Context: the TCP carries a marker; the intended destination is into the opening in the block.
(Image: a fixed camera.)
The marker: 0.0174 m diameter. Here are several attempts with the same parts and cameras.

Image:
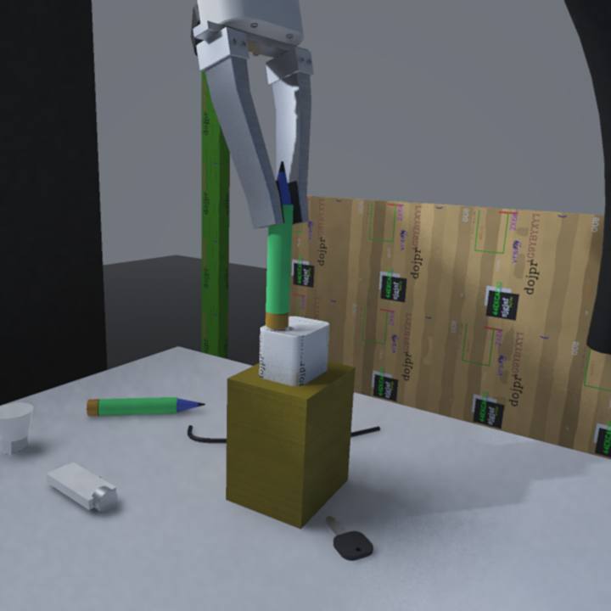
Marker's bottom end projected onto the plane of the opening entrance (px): [277, 328]
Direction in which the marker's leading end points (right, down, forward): [-0.04, 0.97, 0.23]

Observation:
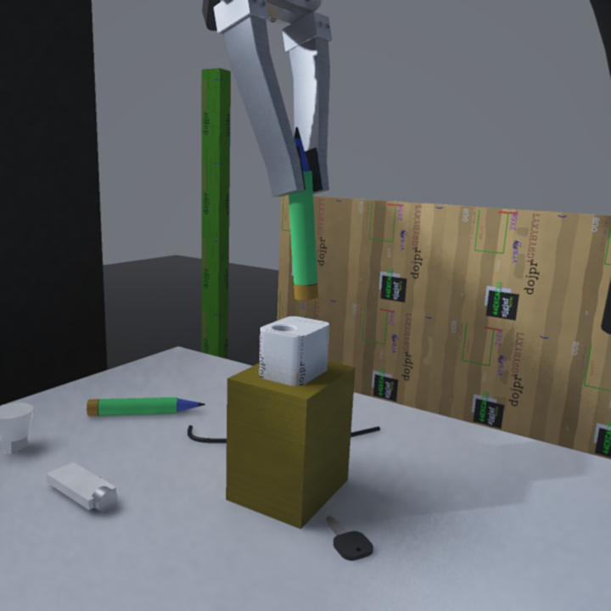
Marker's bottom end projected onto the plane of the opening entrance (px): [305, 331]
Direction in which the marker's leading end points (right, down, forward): [0.06, 0.97, 0.23]

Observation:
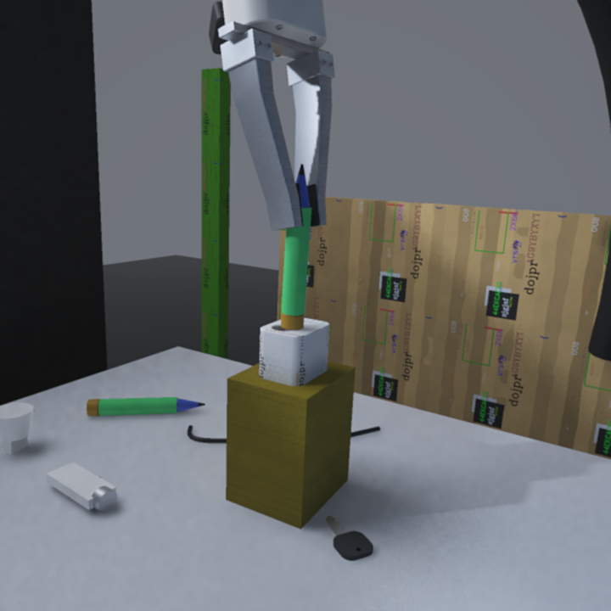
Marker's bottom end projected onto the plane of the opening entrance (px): [292, 328]
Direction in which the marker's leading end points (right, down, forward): [-0.07, 0.96, 0.27]

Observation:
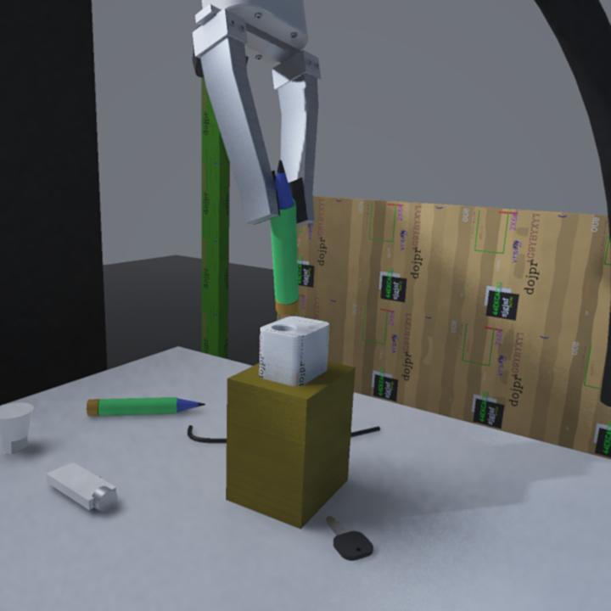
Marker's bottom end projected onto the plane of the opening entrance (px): [286, 327]
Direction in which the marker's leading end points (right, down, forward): [0.02, 0.77, 0.64]

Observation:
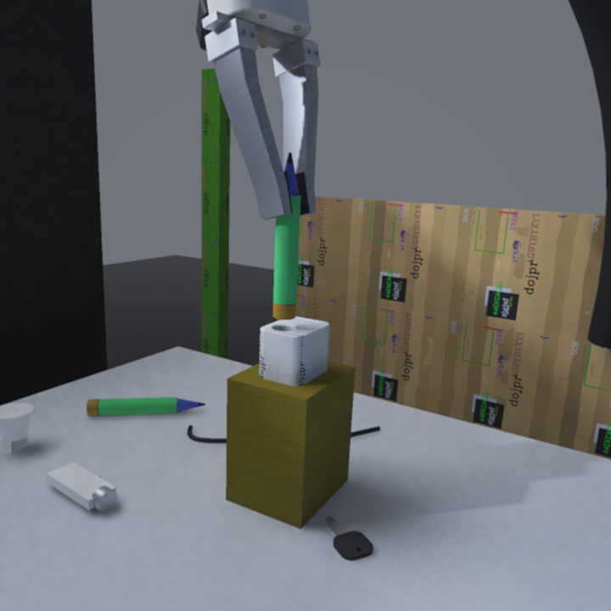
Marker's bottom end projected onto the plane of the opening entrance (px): [284, 327]
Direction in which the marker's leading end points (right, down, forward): [-0.04, 0.97, 0.23]

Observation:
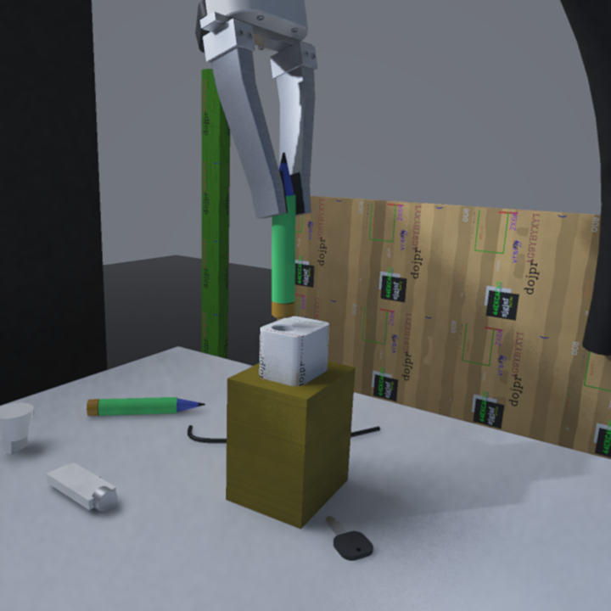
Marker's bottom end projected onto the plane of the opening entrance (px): [283, 325]
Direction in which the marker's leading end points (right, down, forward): [-0.01, 0.96, 0.27]

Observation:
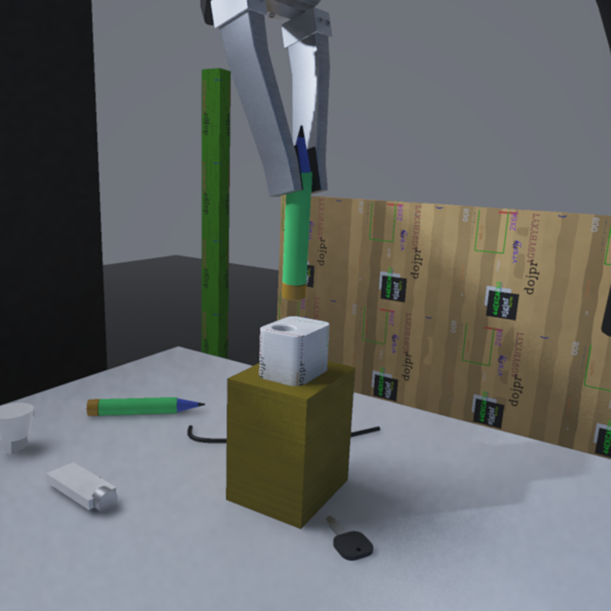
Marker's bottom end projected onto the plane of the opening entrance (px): [292, 330]
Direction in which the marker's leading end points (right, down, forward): [-0.05, 0.94, 0.34]

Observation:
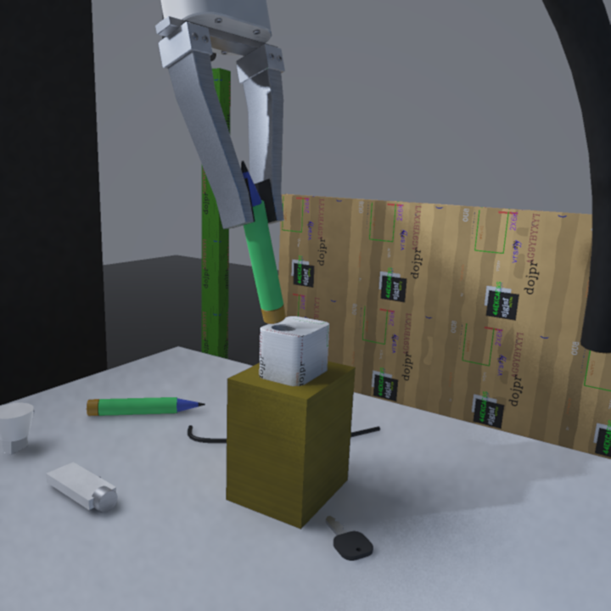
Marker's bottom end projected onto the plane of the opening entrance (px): [275, 326]
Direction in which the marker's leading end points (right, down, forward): [0.16, 0.89, 0.43]
